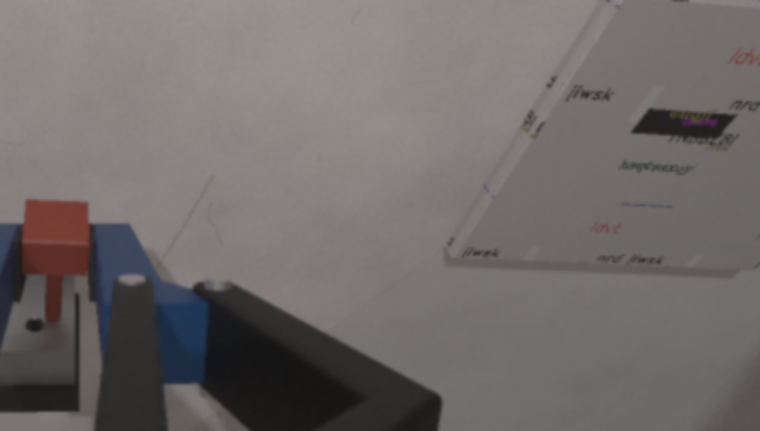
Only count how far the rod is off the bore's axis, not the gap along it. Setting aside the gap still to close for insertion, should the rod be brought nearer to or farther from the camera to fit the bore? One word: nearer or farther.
nearer
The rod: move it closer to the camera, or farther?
Closer
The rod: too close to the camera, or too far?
Too far
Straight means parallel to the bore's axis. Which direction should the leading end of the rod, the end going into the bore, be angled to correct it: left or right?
right
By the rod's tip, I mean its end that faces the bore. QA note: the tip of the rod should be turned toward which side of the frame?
Right
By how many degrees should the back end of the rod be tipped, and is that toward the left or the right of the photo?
3°, toward the left.
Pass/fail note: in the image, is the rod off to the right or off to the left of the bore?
Off to the right
